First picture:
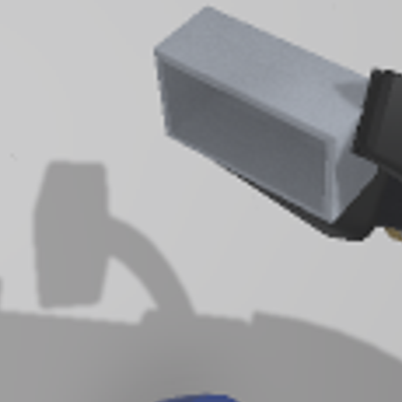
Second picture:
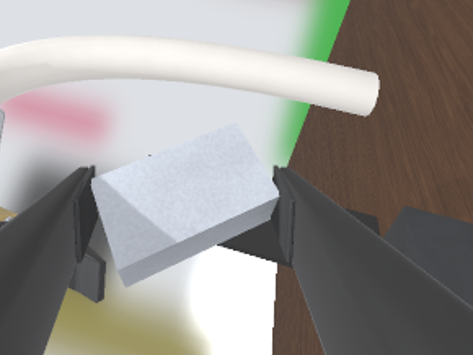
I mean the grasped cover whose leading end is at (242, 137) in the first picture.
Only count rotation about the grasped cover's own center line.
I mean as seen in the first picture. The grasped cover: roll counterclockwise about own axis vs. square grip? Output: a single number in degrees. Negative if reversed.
-24
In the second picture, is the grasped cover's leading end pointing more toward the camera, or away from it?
away
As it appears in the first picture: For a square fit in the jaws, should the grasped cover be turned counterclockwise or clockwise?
counterclockwise
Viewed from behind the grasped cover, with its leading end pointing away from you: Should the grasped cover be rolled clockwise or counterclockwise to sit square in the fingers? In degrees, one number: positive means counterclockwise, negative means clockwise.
-24
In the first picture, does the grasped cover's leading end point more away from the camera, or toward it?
toward
